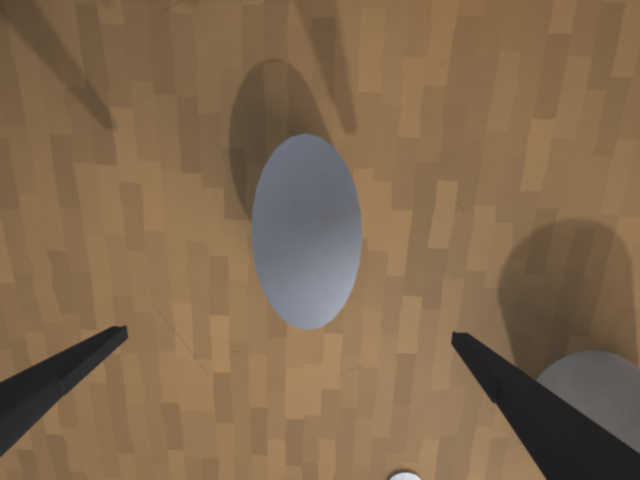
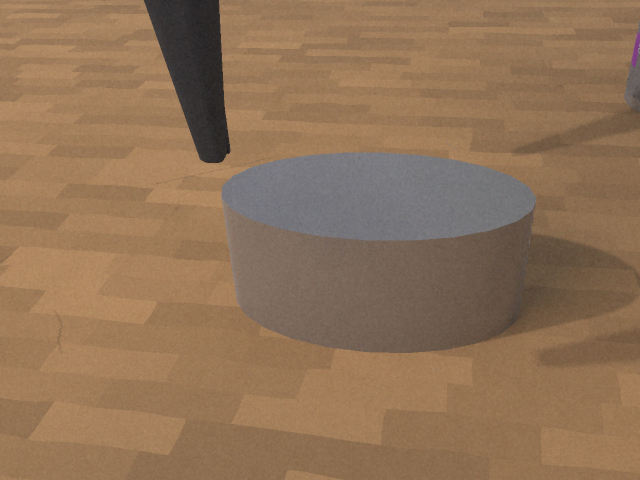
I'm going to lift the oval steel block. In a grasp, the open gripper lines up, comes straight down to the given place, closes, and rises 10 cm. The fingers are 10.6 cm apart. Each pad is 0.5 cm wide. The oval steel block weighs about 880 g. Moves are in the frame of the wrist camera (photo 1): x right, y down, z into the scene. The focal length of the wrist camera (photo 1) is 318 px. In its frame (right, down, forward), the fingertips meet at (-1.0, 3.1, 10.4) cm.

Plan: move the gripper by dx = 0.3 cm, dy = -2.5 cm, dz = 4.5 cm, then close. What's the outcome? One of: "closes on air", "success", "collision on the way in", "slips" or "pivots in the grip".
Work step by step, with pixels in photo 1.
Open fingertips: (193, 251) and (418, 255)
Their height above the table: 2.3 cm
Way in: clear.
The fingers overlap it by 1.4 cm from their tips.
Width at the pads: 4.4 cm
Once gripped, the pads press on it about 5° from head-on.
Weight: about 880 g
Center of mass: (308, 230), 1.0 cm horizontally from the middle of where it's gripped
The pads can hold that.
Answer: success

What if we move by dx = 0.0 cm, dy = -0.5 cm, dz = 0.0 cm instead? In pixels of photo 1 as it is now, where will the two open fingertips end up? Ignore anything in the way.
(127, 317) and (451, 323)

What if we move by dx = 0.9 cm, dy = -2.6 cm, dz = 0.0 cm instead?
(154, 252) and (478, 258)

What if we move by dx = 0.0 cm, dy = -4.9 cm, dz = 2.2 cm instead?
(161, 191) and (428, 196)

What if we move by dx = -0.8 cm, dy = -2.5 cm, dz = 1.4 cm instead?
(129, 253) and (413, 257)

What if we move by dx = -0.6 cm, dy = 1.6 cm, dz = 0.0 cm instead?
(109, 381) and (432, 387)

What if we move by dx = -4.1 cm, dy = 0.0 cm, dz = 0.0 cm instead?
(2, 331) and (325, 337)

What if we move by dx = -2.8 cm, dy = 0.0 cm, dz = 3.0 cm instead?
(104, 310) and (354, 315)
